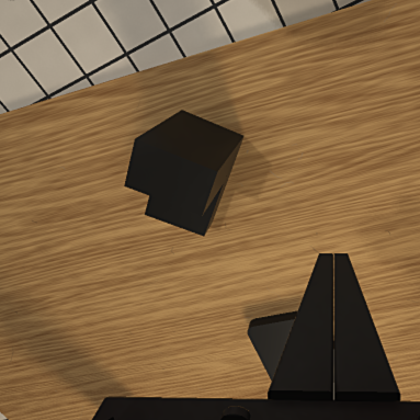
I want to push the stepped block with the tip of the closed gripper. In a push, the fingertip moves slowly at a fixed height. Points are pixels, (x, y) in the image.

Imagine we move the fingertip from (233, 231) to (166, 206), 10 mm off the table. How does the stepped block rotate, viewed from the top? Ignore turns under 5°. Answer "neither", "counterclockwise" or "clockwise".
clockwise
